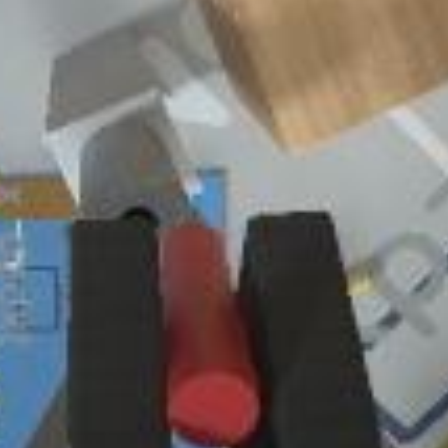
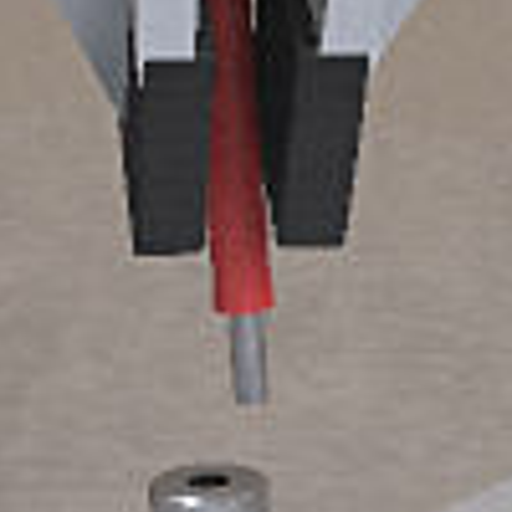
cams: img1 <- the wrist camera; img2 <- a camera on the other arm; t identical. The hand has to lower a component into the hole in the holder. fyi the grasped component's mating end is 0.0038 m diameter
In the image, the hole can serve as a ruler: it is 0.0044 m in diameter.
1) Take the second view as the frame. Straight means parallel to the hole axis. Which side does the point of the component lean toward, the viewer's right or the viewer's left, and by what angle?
The viewer's right, 4°

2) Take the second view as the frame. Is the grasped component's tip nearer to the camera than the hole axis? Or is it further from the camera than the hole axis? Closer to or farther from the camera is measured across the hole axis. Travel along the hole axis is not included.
further

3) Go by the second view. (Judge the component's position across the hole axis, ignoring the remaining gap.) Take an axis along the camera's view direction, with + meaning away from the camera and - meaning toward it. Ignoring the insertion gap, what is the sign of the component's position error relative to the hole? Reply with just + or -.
+

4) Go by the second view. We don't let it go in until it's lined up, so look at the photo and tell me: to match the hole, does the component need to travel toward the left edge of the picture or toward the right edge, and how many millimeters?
Toward the left edge, 4.9 mm

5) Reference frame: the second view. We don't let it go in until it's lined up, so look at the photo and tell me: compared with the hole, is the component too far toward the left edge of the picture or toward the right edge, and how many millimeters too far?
Toward the right edge, 4.9 mm
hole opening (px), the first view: (137, 225)
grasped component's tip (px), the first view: (190, 226)
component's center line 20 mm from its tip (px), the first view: (197, 282)
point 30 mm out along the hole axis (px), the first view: (156, 310)
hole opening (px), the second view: (209, 480)
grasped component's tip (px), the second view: (252, 400)
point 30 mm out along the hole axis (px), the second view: (202, 211)
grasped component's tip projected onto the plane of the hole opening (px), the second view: (253, 472)
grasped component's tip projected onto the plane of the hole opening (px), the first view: (182, 207)
